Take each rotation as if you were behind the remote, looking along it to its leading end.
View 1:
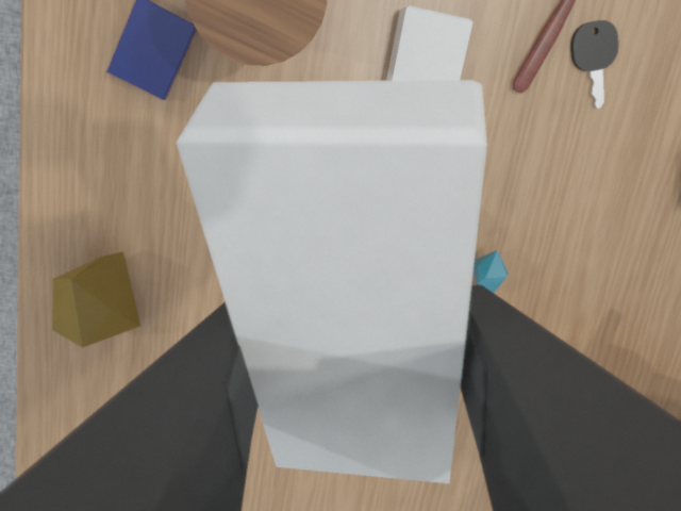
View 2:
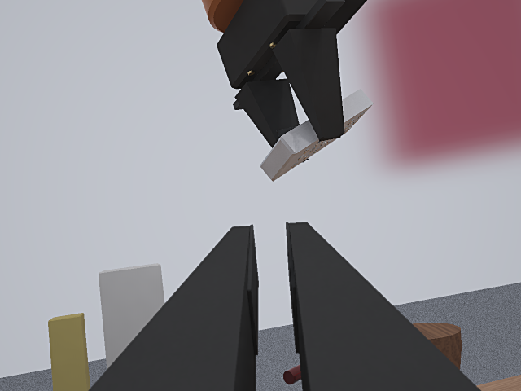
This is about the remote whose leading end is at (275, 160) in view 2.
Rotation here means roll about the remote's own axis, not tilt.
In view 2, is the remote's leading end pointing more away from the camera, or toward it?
toward
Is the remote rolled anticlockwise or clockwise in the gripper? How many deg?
clockwise, 9°
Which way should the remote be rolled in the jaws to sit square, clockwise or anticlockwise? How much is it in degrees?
anticlockwise, 9°
